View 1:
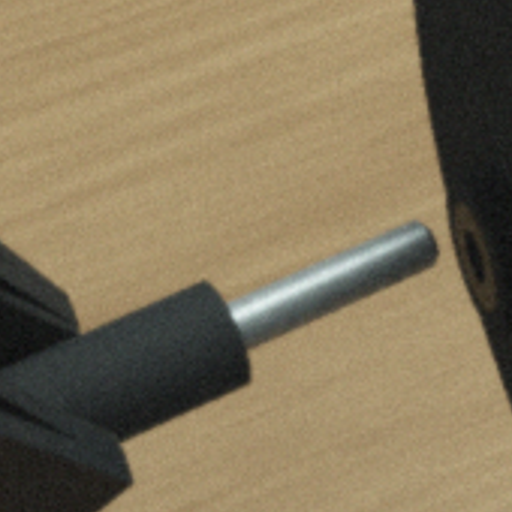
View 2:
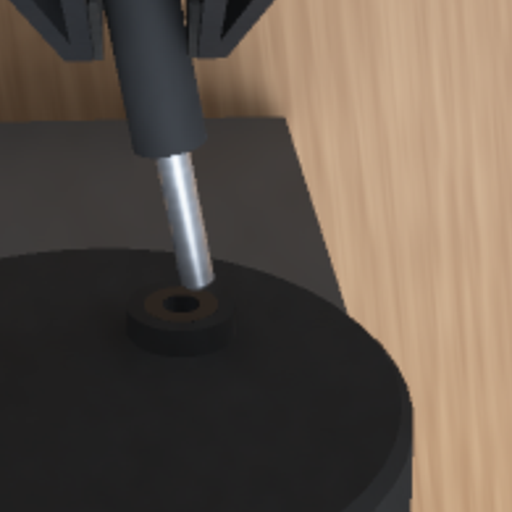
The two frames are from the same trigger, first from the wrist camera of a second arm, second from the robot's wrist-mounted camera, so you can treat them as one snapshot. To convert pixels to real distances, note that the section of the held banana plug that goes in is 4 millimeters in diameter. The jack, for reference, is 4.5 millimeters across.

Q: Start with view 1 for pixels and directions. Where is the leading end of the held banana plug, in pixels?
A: [429, 240]
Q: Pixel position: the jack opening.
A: [475, 256]
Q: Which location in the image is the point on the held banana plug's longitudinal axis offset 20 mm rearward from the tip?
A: [202, 343]
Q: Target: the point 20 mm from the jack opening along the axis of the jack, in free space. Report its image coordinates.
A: [231, 327]
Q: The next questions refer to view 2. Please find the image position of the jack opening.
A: [181, 304]
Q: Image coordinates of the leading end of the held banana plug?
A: [198, 284]
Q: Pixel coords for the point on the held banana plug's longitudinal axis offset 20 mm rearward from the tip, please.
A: [166, 126]
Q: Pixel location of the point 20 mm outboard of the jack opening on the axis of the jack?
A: [179, 145]
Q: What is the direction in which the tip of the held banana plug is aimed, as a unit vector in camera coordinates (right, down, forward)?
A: [0.19, 0.95, 0.23]
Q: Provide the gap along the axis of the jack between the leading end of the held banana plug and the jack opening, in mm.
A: 3.0
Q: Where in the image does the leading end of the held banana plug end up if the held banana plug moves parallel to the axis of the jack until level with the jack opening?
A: [198, 307]
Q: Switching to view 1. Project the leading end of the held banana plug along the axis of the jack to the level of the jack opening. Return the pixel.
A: [466, 229]
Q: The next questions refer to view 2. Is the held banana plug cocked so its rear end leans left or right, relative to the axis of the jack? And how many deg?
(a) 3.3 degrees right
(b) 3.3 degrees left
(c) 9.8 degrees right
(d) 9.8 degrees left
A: d
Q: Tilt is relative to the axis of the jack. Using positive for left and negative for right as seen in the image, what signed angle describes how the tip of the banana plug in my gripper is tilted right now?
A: -9.8°
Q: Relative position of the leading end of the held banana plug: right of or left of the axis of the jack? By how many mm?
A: 2.0 mm right
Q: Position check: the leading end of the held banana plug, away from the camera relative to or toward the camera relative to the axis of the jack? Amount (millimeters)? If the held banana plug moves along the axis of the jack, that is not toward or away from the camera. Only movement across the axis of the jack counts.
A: 0.9 mm toward
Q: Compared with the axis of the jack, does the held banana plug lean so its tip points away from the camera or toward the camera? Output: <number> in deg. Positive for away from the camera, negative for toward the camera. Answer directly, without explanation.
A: 0.5
